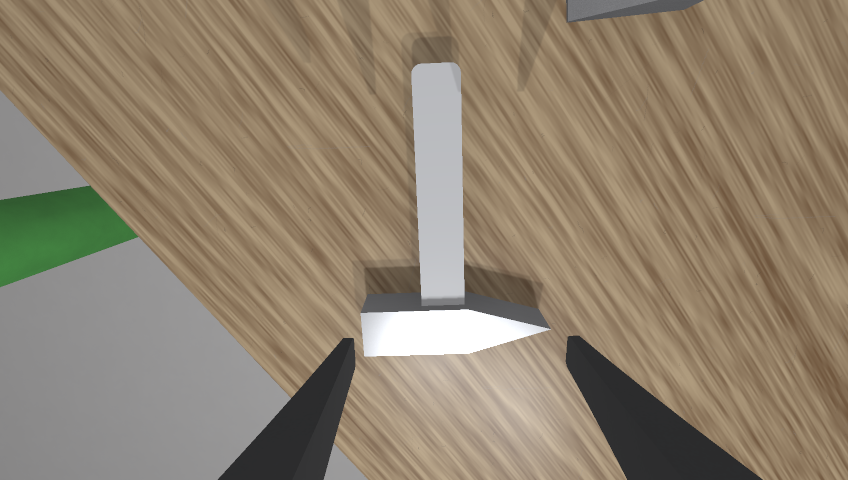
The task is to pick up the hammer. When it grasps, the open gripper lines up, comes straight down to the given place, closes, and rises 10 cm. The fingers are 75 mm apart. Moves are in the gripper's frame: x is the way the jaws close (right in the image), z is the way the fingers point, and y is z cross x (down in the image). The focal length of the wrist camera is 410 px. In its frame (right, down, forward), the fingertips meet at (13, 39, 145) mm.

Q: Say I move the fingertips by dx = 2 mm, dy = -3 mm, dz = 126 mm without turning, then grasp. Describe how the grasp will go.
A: It swings in the fingers, since they grip too far from its center of mass.

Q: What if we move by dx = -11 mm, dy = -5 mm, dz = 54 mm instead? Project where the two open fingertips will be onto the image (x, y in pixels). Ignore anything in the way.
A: (351, 284) and (508, 282)
